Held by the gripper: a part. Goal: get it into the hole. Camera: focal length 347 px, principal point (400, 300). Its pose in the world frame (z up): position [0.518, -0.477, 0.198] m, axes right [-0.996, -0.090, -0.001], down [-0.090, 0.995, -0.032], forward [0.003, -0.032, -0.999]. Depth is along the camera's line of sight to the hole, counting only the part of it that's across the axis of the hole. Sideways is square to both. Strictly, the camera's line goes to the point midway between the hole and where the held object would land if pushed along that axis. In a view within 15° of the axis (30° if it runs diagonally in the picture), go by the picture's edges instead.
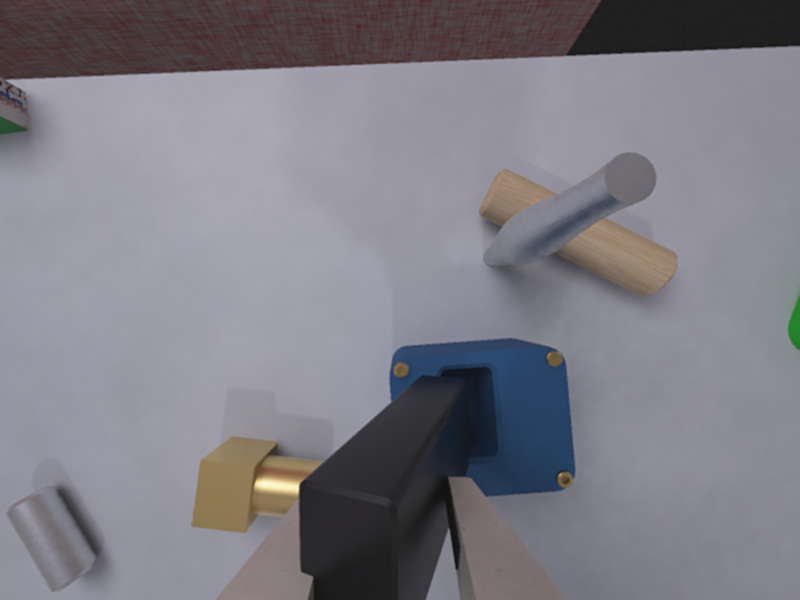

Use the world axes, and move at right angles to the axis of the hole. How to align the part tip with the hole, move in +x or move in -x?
-x
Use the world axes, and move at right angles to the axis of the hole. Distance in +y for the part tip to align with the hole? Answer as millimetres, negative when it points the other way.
-2.4
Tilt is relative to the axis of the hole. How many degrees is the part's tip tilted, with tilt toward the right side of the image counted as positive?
20°
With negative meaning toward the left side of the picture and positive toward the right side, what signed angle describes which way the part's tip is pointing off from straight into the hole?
+20°
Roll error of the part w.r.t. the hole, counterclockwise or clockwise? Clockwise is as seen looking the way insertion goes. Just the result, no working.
Clockwise
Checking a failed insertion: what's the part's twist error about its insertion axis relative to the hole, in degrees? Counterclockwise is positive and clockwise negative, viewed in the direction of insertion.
-5°
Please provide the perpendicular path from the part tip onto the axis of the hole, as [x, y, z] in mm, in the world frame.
[-11.9, -2.4, 0.0]
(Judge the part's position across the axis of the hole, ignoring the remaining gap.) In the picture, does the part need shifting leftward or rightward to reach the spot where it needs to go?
It needs shifting rightward.
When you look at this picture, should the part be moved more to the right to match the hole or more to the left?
right
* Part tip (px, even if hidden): (443, 420)
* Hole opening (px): (470, 414)
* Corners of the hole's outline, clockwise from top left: (440, 370), (492, 366), (500, 457), (447, 461)
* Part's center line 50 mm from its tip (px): (403, 487)
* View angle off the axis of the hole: 20 degrees
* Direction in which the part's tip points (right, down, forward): [0.34, -0.05, 0.94]
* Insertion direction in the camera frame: [0.00, 0.03, 1.00]
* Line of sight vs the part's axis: 25 degrees
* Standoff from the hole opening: 4.9 mm
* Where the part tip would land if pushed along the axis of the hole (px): (442, 417)
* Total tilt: 21 degrees
